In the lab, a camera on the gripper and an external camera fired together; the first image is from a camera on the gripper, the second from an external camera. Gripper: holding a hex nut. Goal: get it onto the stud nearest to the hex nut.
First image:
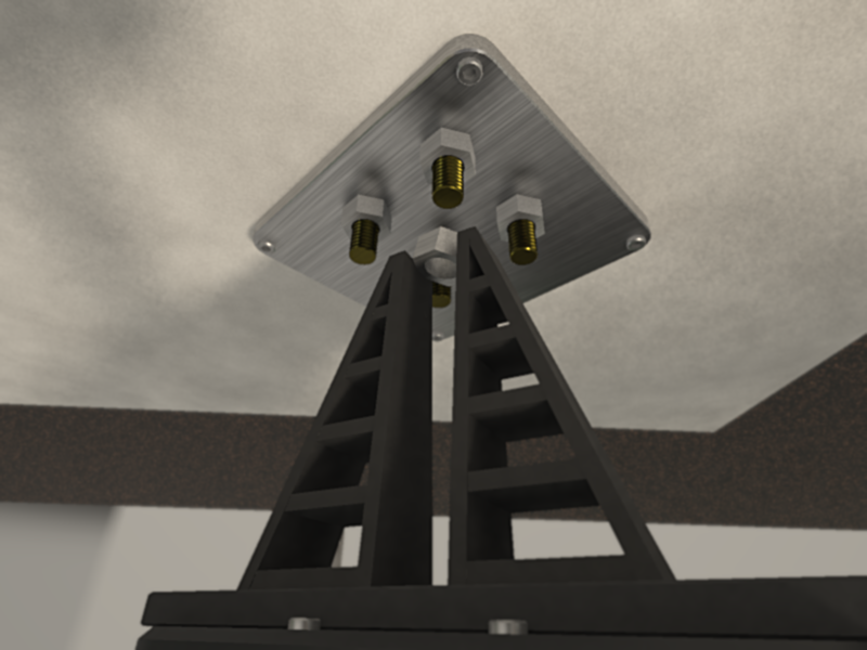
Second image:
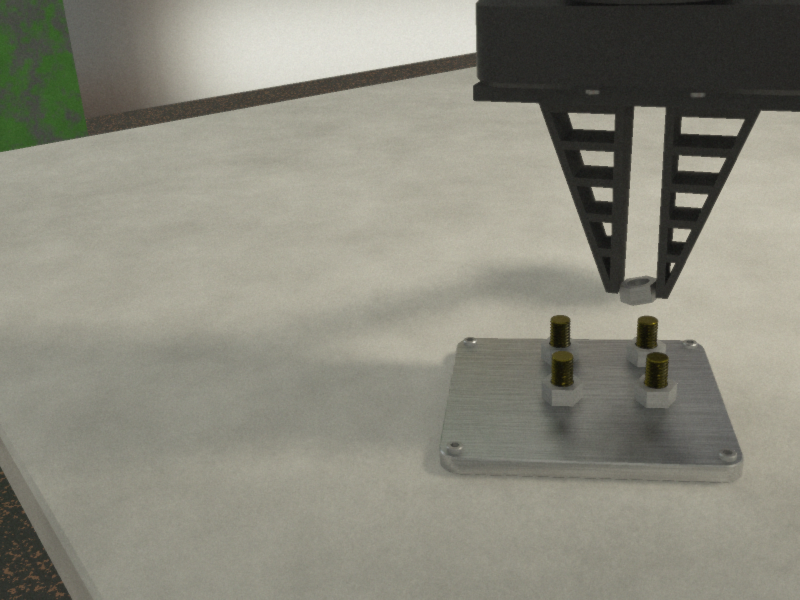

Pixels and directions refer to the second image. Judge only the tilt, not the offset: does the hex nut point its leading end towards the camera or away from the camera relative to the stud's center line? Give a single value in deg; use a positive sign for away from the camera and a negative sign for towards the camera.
-4
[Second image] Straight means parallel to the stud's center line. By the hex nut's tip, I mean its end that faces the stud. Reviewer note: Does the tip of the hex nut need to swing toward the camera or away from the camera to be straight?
The tip needs to swing 4° away from the camera.
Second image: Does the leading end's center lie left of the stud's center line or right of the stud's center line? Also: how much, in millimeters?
left, 3.0 mm
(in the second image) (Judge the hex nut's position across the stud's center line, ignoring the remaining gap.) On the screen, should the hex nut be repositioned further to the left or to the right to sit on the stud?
It should be repositioned further to the right.
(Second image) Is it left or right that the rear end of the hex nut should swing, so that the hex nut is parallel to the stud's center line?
right
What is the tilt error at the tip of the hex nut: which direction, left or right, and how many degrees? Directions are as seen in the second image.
Right, 11°
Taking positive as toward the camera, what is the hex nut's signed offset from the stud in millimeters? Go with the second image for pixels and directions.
+4.5 mm
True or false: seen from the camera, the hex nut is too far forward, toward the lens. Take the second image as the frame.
True
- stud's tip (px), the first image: (447, 198)
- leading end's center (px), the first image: (448, 245)
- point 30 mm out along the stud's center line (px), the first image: (446, 301)
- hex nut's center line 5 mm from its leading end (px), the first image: (443, 262)
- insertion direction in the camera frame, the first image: [0.02, -0.85, 0.52]
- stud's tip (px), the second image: (647, 319)
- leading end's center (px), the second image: (640, 299)
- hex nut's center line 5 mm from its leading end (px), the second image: (638, 286)
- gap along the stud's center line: 10.3 mm
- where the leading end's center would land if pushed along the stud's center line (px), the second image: (639, 323)
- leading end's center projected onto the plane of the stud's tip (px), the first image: (448, 214)
